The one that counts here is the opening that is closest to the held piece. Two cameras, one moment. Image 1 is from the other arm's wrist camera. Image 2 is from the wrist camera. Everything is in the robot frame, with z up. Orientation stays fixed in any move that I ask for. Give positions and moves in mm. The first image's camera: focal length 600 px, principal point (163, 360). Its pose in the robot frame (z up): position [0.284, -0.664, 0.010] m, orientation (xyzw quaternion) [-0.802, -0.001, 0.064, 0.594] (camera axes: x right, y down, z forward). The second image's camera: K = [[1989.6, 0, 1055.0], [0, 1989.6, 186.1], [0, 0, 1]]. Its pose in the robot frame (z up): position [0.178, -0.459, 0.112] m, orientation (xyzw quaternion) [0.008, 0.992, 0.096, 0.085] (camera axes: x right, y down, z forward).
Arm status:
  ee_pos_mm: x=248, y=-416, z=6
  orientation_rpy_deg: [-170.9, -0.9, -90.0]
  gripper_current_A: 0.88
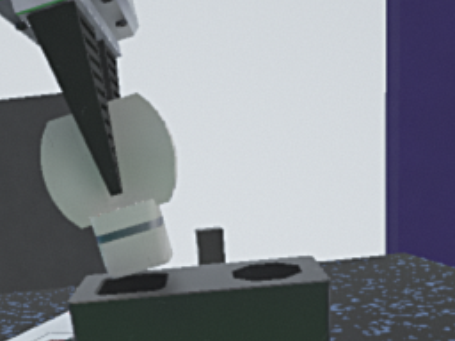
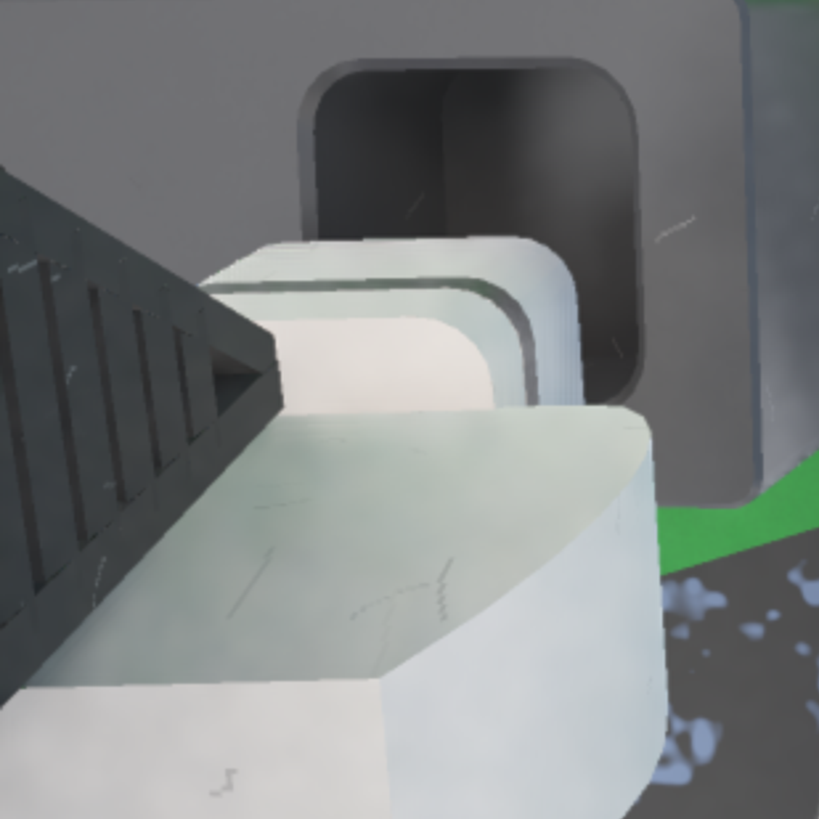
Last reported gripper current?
0.88 A
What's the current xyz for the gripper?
x=248, y=-416, z=6
